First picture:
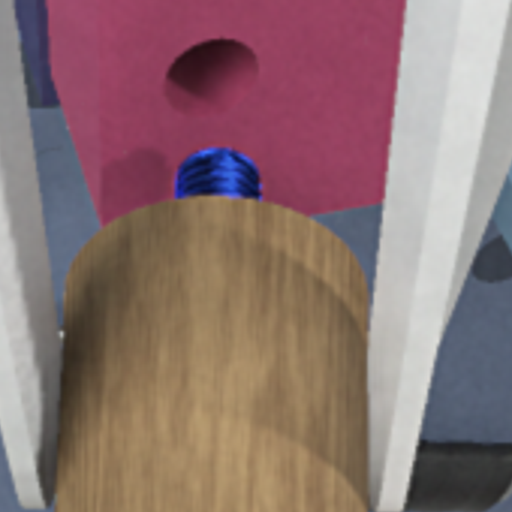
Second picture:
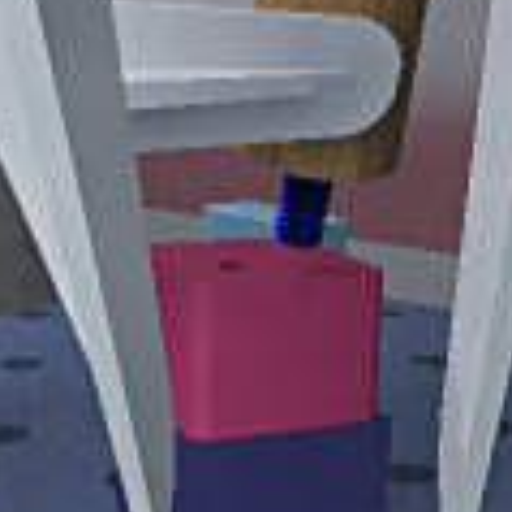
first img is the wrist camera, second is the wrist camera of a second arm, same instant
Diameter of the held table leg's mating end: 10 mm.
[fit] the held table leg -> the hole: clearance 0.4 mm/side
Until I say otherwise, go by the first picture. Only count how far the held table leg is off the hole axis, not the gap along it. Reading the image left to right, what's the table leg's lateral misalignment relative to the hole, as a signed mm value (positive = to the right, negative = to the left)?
-3.5 mm

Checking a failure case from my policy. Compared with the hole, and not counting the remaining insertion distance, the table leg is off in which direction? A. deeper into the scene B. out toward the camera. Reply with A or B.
A

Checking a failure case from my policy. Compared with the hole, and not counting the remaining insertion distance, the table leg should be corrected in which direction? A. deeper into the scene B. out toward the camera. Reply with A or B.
B

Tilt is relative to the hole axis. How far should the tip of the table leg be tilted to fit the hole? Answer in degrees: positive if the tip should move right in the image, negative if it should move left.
-16°

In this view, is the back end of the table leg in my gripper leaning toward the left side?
Yes
